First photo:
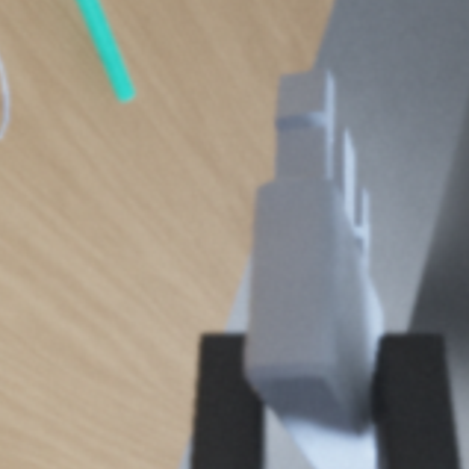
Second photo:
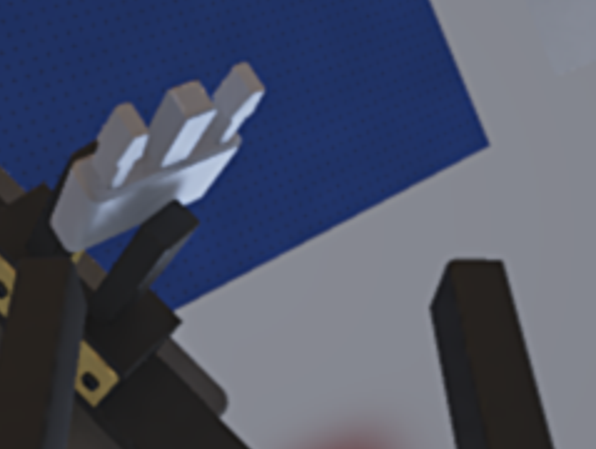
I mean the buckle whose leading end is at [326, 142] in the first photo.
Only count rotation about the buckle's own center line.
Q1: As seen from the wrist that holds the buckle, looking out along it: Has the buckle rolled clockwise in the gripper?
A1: No
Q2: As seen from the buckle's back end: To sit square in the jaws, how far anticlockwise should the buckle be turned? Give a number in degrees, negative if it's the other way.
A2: -14.1
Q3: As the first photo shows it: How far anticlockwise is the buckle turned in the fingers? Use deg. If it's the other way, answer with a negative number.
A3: 14.1
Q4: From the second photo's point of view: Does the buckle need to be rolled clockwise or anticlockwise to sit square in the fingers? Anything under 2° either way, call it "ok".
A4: Anticlockwise
